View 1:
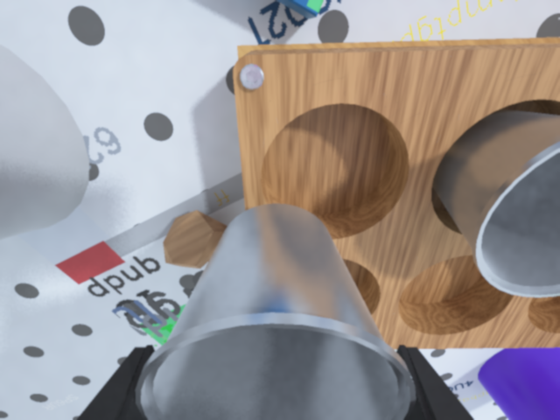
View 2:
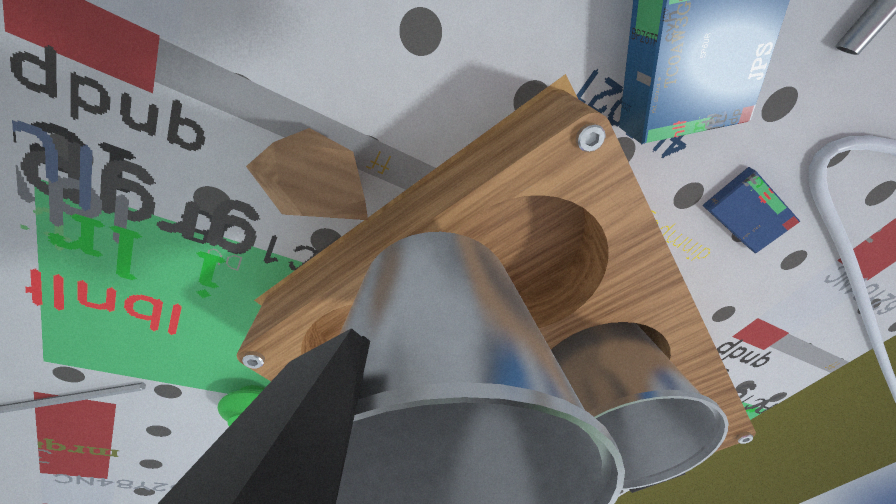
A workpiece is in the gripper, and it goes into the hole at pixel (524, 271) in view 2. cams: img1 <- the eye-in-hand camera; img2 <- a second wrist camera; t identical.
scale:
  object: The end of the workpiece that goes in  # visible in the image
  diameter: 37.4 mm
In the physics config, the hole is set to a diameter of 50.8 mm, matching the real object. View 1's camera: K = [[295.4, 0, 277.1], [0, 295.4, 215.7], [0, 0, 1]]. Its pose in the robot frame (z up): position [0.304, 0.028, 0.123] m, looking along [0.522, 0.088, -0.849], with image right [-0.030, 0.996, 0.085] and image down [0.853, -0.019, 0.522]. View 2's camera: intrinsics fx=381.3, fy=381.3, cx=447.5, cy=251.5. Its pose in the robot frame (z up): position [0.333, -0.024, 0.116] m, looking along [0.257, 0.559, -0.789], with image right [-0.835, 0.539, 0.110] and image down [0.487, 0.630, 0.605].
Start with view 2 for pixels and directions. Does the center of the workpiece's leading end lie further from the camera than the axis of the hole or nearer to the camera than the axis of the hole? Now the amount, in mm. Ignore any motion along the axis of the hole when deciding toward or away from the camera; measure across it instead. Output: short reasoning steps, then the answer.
View 2: leading end at x=436, y=294, hole at x=524, y=271
View 1: leading end at x=276, y=251, hole at x=334, y=180
Let g be the gap along the axis, d the offset away from view 2's camera, and s the offset to the right in view 2
s ≈ -25.4 mm
In view 2 it looks -2.4 mm out along the axis: 0.63 g + 0.76 d + 0.13 s = -2.4
In view 1 it looks -26.1 mm across the axis (right is positive): 0.69 d + 0.72 s = -26.1
Solving: g = 15.1 mm, d = -11.3 mm
So: Nearer, 11.3 mm
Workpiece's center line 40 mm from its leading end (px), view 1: x=275, y=365
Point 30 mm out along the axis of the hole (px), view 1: x=352, y=229
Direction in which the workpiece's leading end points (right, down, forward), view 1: [0.00, -0.53, 0.85]
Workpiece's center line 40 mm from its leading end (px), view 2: x=444, y=443
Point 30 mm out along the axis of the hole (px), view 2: x=553, y=346
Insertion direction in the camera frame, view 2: [-0.06, -0.55, 0.83]
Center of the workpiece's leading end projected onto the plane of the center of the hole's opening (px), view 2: x=434, y=260
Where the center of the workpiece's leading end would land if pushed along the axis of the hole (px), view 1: x=276, y=226
